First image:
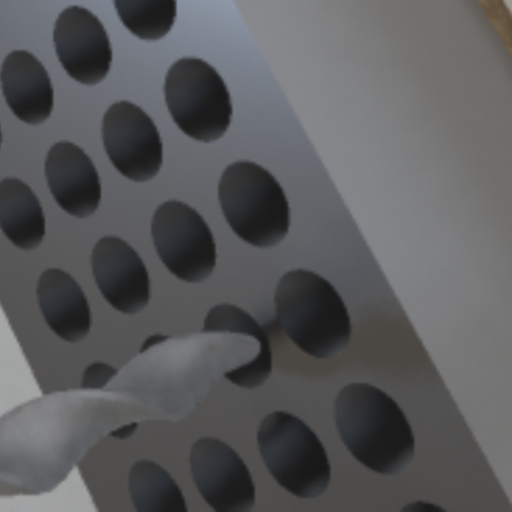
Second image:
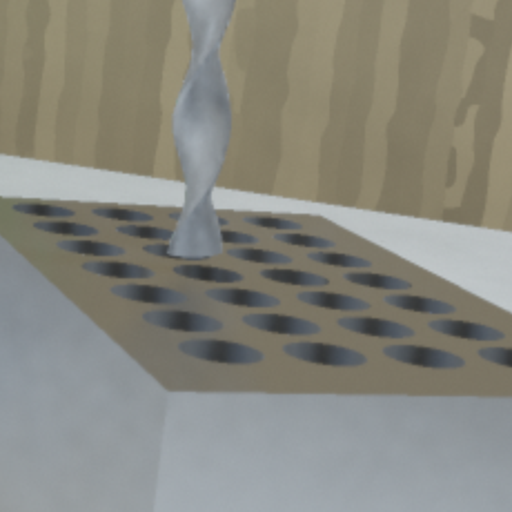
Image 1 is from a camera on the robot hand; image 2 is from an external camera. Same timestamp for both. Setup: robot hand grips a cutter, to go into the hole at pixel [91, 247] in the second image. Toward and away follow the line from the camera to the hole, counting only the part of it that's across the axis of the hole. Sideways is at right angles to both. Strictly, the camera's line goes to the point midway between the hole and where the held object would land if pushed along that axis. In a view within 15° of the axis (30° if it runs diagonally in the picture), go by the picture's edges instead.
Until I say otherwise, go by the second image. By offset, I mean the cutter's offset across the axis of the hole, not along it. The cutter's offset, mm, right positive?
15 mm

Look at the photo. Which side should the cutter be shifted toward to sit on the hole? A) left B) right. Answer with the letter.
A

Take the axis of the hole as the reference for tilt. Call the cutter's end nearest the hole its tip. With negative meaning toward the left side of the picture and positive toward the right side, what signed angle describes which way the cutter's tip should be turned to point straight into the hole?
-4°

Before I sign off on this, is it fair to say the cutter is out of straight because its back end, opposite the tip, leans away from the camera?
No

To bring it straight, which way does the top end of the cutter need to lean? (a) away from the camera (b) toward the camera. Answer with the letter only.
a

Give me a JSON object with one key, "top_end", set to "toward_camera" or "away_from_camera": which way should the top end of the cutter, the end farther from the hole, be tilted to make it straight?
{"top_end": "away_from_camera"}

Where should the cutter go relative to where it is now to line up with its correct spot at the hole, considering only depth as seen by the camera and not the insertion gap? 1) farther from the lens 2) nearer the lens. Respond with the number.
1
